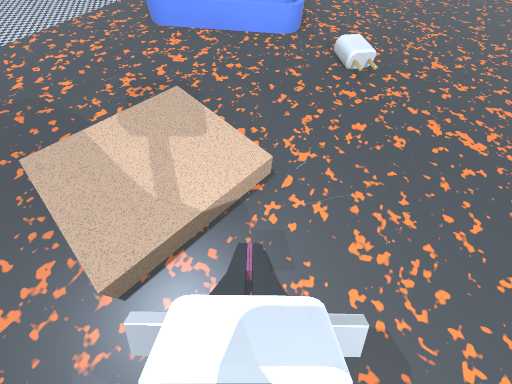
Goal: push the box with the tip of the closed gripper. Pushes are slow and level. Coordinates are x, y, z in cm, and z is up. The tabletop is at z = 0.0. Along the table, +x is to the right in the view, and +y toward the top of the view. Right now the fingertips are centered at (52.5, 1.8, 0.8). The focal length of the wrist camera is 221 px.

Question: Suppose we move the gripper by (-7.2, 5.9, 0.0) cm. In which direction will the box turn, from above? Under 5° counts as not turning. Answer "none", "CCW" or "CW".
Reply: none

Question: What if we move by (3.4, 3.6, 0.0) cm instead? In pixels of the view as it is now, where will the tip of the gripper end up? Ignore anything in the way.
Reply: (295, 201)

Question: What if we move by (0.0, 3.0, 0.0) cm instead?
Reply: (250, 207)

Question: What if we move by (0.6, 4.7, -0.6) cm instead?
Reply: (257, 192)

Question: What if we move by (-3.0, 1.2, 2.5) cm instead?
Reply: (200, 213)

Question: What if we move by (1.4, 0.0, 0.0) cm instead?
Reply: (271, 247)

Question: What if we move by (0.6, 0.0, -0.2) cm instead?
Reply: (258, 248)
